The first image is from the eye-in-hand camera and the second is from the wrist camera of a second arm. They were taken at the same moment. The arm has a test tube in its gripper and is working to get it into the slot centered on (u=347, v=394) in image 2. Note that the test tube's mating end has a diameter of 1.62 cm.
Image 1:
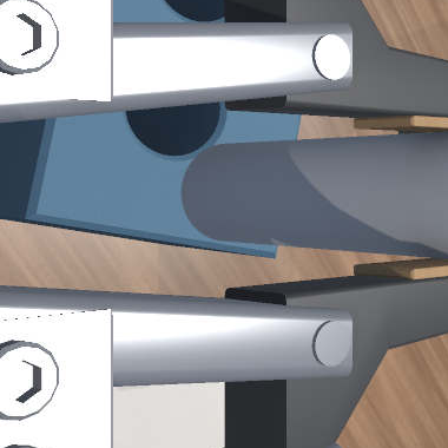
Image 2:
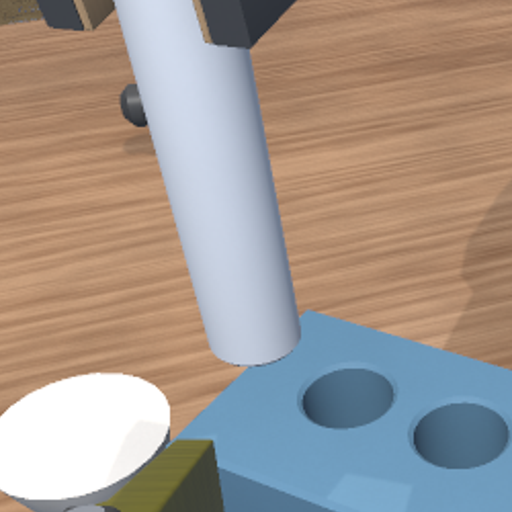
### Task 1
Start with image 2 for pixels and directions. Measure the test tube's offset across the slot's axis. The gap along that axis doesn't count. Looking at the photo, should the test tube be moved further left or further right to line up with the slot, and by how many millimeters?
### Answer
Further right, 13.8 mm
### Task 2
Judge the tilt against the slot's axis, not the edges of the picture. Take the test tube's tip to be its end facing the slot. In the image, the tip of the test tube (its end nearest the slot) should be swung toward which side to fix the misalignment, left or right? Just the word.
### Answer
right
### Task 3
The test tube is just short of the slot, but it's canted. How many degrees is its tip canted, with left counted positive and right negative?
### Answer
+2°
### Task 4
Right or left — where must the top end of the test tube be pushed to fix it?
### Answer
It must be pushed to the left.
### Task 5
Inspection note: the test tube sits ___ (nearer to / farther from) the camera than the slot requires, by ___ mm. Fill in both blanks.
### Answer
Farther from, 5.3 mm
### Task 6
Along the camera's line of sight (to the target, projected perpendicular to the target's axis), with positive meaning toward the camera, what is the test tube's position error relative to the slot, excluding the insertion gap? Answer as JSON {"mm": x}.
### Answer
{"mm": -5.3}
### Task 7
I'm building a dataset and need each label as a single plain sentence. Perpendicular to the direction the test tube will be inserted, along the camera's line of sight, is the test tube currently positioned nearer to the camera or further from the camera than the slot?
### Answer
It is positioned further from the camera.
